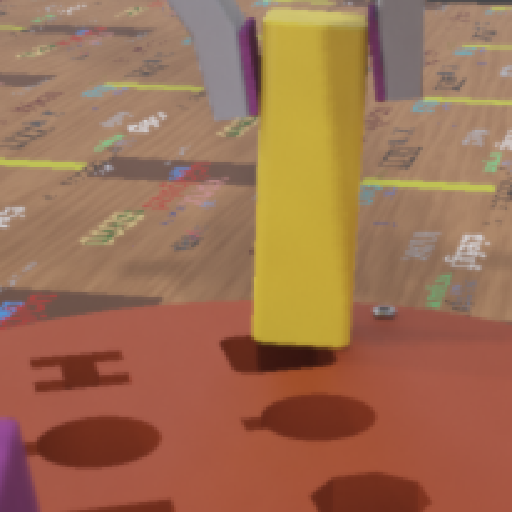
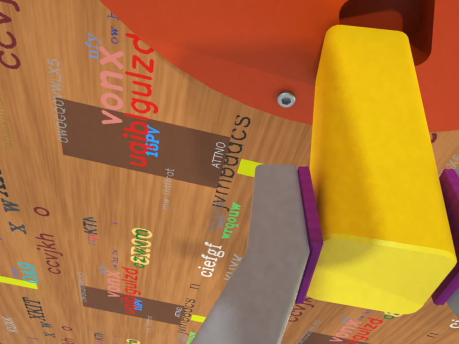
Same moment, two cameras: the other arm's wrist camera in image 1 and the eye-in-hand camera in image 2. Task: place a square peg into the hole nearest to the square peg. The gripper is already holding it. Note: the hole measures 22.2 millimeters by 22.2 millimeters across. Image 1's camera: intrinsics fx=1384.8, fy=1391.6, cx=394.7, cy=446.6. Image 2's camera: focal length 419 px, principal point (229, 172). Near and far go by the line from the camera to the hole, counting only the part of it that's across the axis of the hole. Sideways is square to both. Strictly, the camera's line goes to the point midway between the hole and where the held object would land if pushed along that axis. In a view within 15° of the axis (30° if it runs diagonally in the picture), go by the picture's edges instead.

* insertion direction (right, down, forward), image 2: [0.12, -0.71, 0.69]
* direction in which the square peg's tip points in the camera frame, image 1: [-0.07, 0.91, 0.41]

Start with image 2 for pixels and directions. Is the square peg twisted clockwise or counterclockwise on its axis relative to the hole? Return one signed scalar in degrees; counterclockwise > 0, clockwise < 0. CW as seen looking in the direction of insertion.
-17

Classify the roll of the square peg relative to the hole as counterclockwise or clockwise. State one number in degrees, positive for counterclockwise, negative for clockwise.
-17
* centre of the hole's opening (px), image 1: (277, 351)
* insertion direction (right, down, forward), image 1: [-0.01, 0.91, 0.42]
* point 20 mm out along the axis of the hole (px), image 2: (398, 77)
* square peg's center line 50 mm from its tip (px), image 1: (314, 94)

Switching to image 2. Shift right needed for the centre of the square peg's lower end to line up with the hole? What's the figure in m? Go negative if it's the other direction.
+0.0079

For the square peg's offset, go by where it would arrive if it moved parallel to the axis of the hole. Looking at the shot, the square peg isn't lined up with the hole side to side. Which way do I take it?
Right
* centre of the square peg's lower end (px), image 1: (302, 330)
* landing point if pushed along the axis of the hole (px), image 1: (302, 338)
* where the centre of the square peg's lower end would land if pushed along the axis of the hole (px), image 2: (358, 59)
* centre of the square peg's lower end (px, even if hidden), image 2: (359, 63)
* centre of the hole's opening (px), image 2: (385, 33)
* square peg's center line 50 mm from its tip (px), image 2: (367, 208)

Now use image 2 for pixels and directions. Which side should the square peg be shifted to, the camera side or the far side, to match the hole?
The camera side, 4.9 mm.

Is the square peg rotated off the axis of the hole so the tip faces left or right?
right

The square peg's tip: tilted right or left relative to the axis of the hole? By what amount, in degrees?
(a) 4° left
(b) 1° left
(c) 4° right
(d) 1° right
c
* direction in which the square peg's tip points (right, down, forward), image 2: [0.18, -0.72, 0.67]

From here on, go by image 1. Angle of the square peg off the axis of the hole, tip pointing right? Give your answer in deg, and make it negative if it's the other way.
-4
